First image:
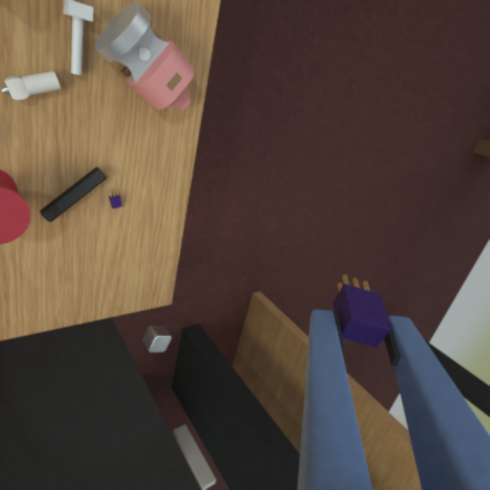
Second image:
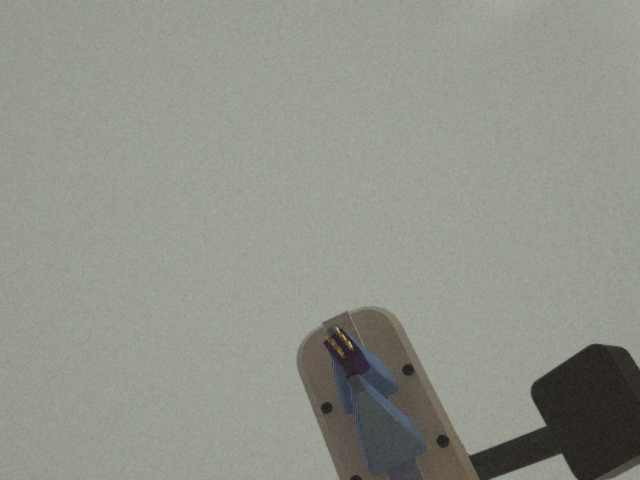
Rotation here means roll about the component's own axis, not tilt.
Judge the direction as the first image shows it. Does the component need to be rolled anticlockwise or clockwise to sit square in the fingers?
Anticlockwise

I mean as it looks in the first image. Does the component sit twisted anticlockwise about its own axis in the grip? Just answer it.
No

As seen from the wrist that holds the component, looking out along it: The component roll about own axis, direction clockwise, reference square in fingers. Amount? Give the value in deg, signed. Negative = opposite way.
15.1
